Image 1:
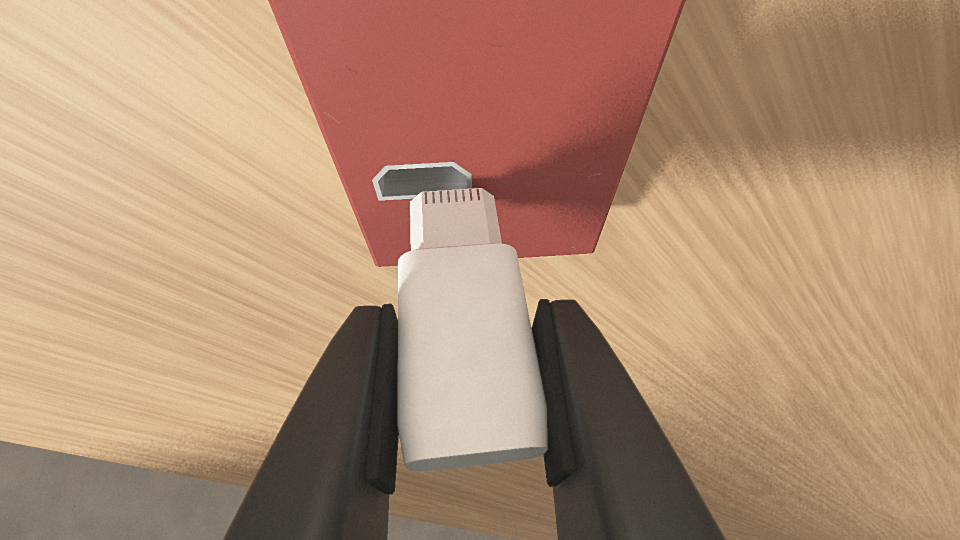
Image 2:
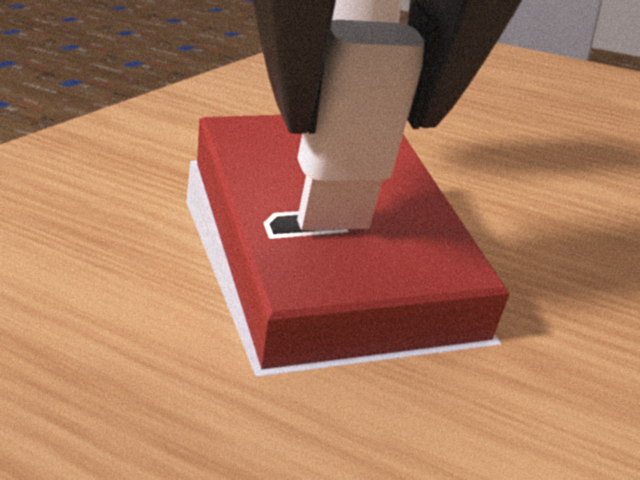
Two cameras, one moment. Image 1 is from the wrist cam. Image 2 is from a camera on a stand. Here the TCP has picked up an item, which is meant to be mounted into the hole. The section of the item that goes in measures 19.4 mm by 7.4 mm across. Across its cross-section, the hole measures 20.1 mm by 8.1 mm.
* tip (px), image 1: (452,200)
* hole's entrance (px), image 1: (422,181)
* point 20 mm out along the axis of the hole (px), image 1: (421,251)
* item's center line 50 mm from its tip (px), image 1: (473,423)
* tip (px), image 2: (332,221)
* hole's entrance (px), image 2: (304,223)
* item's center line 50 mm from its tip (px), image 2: (371,54)
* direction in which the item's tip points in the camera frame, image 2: [-0.18, 0.77, 0.61]
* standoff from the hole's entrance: 2.9 mm
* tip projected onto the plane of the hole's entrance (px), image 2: (330,229)
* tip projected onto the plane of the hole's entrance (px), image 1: (451,191)
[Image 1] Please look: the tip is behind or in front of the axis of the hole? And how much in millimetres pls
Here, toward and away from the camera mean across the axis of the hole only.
behind, 3.0 mm
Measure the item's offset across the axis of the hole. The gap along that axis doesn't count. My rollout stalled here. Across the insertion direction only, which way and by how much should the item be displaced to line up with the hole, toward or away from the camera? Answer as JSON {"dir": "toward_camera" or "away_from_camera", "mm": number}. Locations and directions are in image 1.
{"dir": "toward_camera", "mm": 3.0}
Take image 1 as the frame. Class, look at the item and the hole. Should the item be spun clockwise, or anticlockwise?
anticlockwise
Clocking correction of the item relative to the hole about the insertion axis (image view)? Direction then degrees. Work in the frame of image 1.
CCW 2 deg
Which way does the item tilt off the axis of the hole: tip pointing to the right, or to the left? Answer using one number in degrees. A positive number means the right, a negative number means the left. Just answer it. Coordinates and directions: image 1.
-2
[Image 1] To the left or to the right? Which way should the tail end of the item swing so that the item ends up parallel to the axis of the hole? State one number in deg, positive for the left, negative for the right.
+2
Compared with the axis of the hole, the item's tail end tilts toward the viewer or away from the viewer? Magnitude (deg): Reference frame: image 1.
0°
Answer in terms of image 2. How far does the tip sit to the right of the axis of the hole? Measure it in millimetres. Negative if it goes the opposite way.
+7.3
